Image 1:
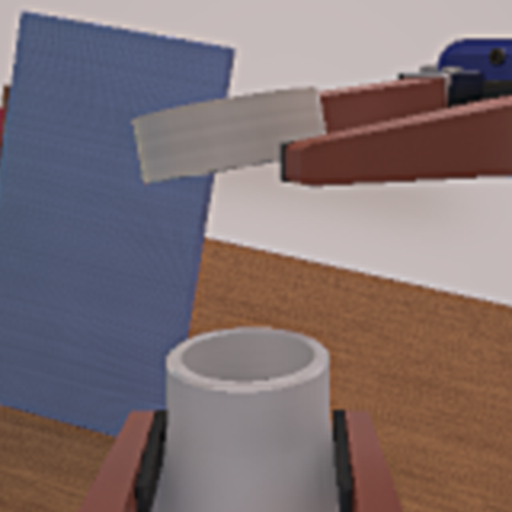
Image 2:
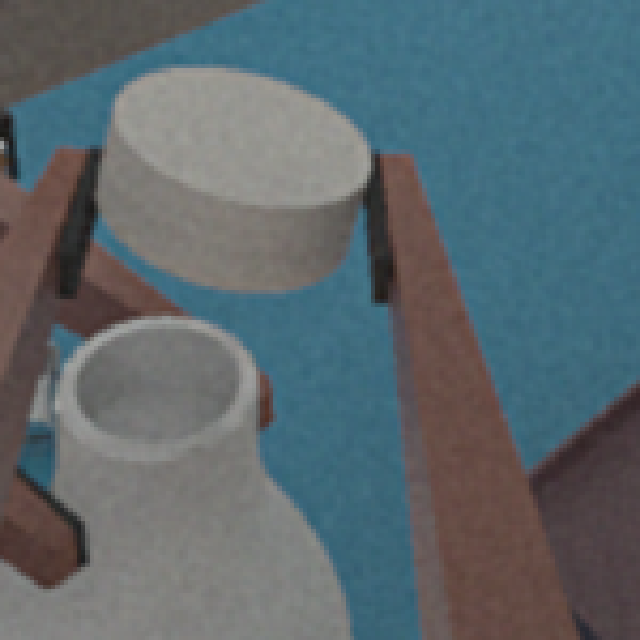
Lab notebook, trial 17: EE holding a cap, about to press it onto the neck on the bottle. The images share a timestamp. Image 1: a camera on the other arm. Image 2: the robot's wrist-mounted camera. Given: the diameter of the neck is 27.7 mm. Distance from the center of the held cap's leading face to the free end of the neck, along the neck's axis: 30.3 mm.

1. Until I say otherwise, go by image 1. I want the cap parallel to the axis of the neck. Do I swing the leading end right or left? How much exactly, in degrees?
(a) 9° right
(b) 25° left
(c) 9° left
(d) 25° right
c
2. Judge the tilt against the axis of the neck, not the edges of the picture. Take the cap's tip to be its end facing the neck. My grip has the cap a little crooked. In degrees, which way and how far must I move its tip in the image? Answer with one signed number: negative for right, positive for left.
9°
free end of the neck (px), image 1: (248, 354)
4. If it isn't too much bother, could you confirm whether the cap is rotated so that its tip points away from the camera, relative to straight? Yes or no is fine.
No
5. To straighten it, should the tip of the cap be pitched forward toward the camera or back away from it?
The tip should be pitched back away from the camera.
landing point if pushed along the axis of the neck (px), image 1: (240, 332)
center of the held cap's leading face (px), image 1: (237, 167)
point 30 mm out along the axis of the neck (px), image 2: (157, 184)
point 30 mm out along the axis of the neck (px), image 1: (244, 180)
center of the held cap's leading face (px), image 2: (224, 210)
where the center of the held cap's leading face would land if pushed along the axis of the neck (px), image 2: (222, 414)
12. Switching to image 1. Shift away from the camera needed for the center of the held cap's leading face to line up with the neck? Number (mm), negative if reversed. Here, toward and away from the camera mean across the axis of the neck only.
-11.1
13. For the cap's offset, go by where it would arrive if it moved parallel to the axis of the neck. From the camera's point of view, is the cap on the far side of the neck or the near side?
The far side
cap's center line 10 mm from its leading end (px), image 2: (241, 139)
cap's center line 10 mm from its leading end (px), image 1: (227, 111)
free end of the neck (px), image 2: (158, 380)
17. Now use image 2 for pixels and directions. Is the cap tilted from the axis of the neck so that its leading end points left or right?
left
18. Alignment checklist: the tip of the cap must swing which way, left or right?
right
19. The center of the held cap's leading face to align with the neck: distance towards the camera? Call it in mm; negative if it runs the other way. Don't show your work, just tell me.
-7.1
